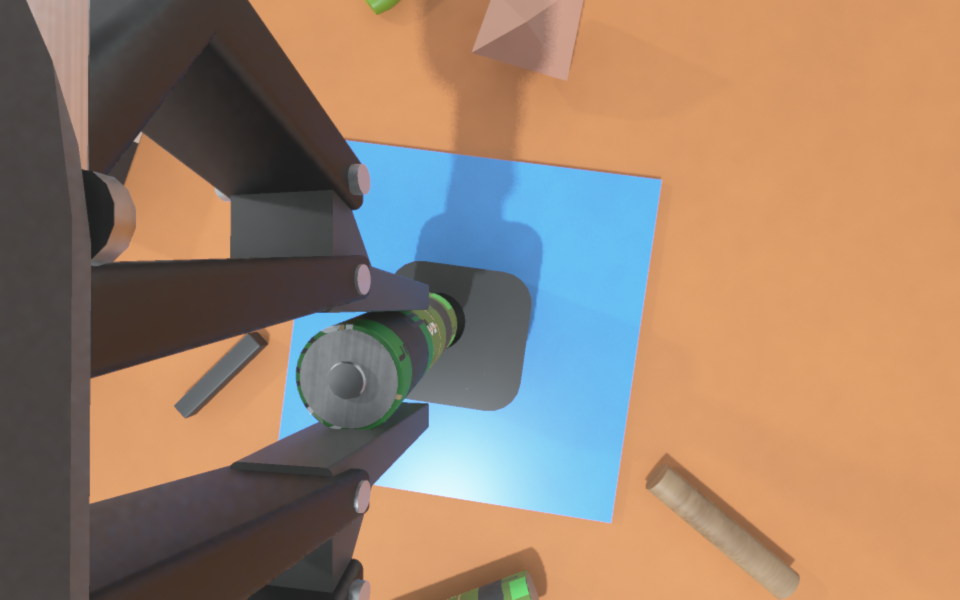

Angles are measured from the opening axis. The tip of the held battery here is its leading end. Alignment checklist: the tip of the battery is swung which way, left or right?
right

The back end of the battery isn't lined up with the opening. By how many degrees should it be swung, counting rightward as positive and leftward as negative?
+2°

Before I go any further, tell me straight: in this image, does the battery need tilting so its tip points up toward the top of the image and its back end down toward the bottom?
No

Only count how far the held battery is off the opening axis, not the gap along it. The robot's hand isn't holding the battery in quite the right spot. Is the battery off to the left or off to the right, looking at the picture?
It's off to the left.

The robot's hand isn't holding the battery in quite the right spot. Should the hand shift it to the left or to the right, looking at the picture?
It should shift it to the right.

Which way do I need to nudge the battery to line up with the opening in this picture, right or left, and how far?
Right, 0.9 mm
